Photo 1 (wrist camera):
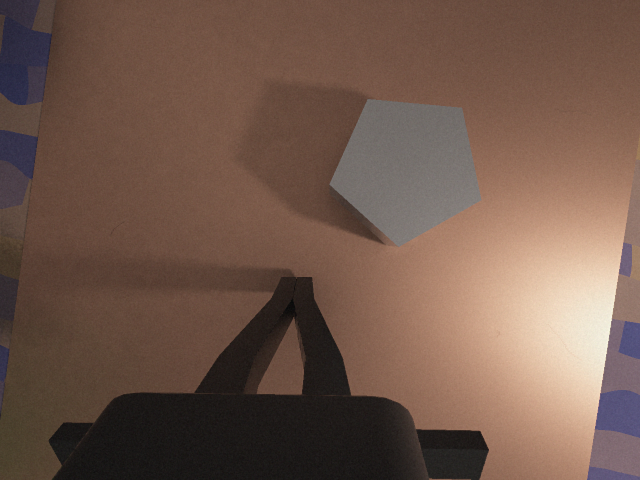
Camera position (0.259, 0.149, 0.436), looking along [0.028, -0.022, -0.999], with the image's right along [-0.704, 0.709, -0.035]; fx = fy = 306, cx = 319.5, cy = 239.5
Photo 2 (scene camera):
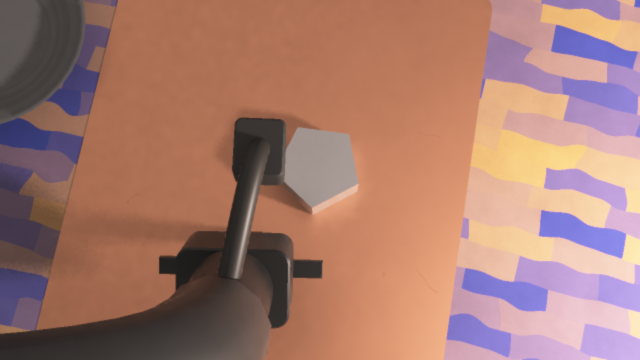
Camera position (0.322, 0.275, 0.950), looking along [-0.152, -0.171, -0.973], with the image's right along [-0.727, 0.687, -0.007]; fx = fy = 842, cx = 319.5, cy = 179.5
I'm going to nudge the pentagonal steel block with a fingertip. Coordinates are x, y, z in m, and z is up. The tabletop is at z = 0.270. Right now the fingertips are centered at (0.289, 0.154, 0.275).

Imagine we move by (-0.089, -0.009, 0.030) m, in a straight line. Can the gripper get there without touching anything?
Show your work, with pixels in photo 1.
Path of the gripper's tip: (297, 286) to (421, 136)
Height above the table: 0.005 m to 0.035 m
After 0.042 m, a finger hits the pentagonal steel block at (362, 217).
Answer: No.
